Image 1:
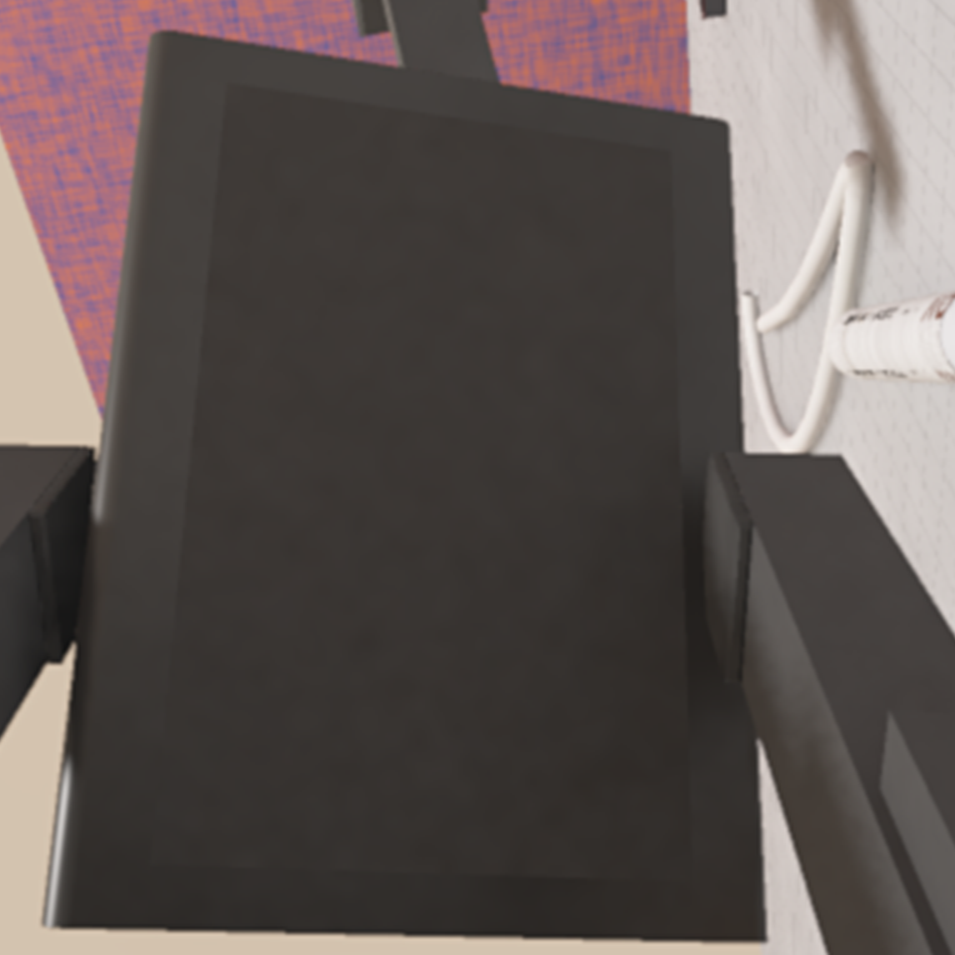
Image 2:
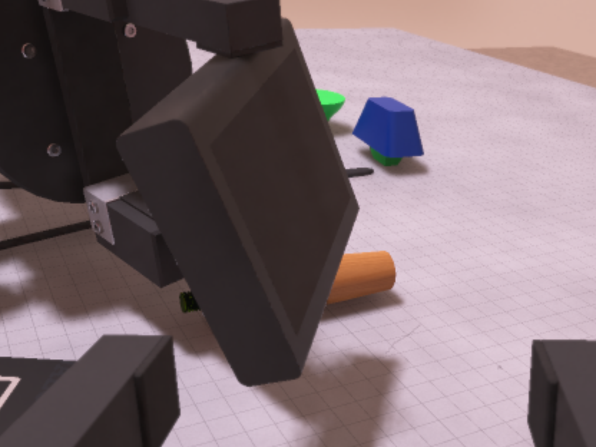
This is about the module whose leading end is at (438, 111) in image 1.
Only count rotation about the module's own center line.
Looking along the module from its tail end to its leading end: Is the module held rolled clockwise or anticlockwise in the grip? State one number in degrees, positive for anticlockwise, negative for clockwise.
-18
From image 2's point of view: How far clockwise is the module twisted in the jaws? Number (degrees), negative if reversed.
-18
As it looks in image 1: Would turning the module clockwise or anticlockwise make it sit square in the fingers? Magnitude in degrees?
Anticlockwise, 18 degrees
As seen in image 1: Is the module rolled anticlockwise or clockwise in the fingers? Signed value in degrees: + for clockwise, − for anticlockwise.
+18
